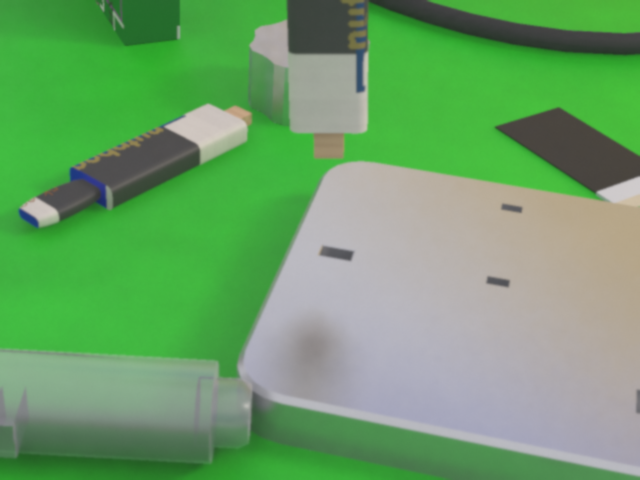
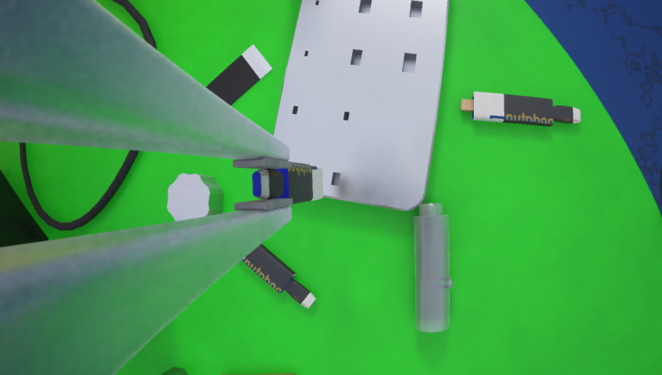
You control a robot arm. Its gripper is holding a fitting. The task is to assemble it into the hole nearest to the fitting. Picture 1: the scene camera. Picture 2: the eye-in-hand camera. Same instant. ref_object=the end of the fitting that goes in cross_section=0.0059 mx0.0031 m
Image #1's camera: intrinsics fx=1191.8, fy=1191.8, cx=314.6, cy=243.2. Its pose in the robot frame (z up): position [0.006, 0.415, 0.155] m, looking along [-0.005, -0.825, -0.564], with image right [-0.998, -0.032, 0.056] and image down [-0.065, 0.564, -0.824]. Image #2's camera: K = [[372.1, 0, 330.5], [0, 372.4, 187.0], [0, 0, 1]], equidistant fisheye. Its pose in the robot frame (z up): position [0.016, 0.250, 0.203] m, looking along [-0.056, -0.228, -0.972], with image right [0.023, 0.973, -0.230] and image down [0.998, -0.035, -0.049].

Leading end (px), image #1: [329, 154]
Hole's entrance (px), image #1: [336, 252]
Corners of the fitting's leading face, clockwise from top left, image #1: [314, 150], [343, 151], [343, 158], [314, 158]
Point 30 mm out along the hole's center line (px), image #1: [346, 127]
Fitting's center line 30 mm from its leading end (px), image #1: [327, 16]
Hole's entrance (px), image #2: [335, 178]
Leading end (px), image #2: [319, 182]
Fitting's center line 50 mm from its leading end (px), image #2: [282, 183]
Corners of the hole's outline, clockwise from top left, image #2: [333, 172], [340, 173], [338, 185], [330, 184]
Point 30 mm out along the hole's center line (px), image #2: [321, 174]
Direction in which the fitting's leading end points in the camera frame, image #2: [0.23, -0.02, 0.97]
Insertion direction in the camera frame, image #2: [0.23, 0.05, 0.97]
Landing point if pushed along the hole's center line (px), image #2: [330, 184]
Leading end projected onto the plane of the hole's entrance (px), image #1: [322, 244]
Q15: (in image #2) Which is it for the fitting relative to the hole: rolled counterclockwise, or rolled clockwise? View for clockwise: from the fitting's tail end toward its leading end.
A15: Counterclockwise
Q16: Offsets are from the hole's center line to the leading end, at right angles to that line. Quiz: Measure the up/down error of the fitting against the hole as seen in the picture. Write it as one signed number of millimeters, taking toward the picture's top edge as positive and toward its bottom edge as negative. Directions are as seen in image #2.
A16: -3 mm
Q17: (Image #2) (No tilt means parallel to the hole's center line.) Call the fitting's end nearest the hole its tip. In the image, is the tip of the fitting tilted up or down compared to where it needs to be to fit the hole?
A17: up
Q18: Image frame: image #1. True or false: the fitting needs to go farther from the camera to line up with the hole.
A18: False
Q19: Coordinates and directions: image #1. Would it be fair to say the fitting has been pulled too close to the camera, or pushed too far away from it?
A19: pushed
